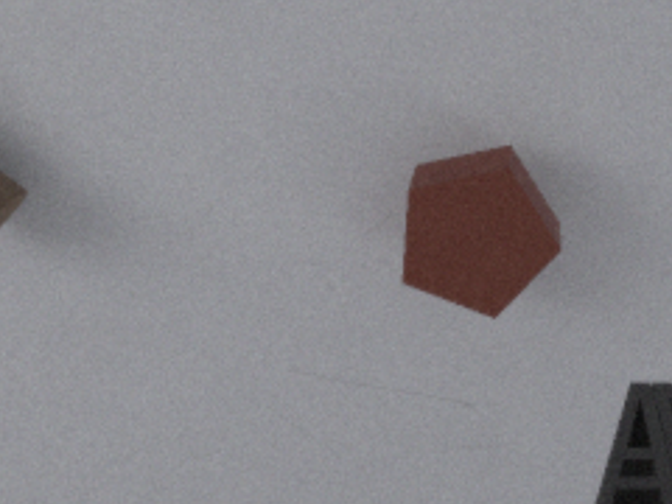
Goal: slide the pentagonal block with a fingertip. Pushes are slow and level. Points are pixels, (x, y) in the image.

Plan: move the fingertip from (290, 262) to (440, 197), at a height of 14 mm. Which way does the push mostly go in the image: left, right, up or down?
right

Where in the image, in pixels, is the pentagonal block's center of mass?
(477, 228)

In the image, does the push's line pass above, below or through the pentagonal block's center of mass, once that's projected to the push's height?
Above it

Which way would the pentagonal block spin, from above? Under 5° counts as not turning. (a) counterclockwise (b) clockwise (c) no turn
b
